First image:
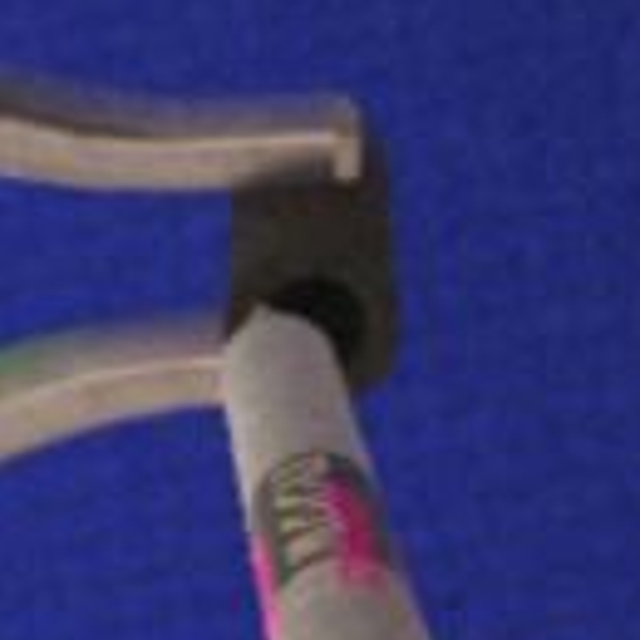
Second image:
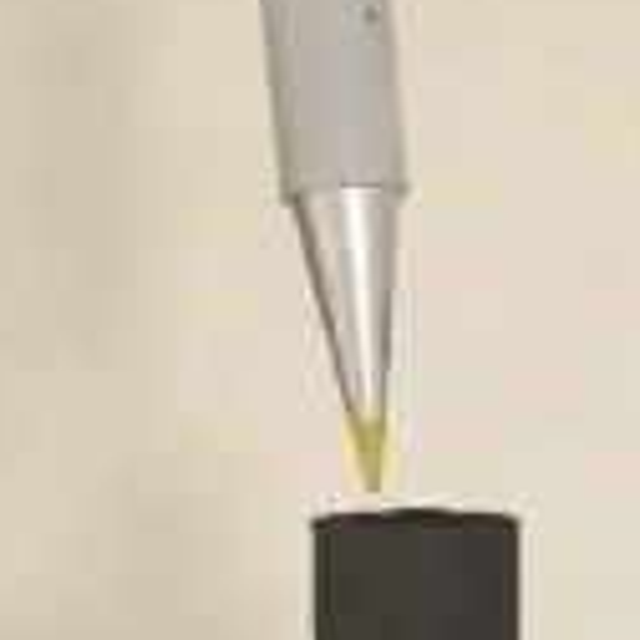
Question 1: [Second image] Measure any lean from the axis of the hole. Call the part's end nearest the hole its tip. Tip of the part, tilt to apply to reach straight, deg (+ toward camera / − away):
-4.7°

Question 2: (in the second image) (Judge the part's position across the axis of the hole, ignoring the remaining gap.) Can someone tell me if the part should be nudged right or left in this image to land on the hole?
It should be nudged right.

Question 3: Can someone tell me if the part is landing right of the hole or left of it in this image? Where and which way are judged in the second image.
It's landing left of it.

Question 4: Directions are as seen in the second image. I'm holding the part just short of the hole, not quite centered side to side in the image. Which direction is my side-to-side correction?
Rightward.

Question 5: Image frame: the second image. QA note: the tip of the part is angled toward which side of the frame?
Right

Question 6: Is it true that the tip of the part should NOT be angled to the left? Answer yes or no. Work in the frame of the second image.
no

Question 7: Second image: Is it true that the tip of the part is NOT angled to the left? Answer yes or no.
yes

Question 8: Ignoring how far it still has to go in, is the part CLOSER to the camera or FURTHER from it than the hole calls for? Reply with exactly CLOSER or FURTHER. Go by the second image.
CLOSER

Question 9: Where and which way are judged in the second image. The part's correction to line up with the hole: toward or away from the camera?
Away
